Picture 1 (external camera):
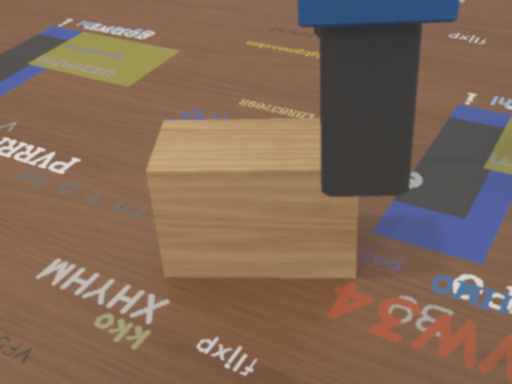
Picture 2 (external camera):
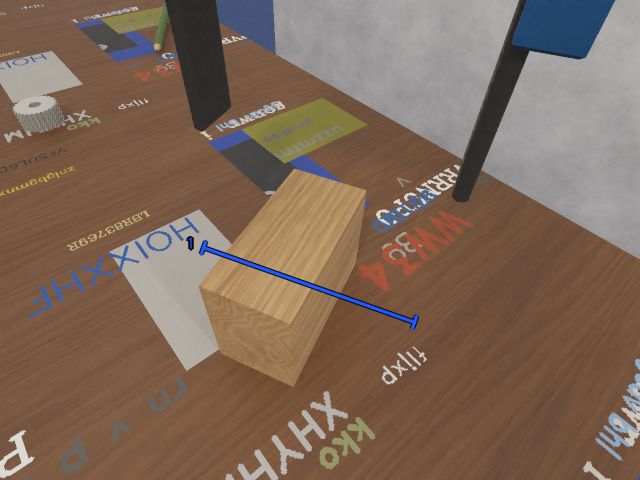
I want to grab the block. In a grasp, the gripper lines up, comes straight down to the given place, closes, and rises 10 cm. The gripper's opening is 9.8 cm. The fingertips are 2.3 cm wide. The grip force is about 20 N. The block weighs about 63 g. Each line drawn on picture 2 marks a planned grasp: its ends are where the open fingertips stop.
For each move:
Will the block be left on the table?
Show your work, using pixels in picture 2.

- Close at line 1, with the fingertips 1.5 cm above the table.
Open fingertips: (203, 247) and (414, 322)
Way in: clear.
The fingers overlap it by 3.2 cm from their tips.
Width at the pads: 3.2 cm
Once gripped, the pads press on it head-on.
Weight: about 63 g
Center of mass: (293, 271), 0.2 cm horizontally from the middle of where it's gripped
The pads can hold that.
Answer: No.
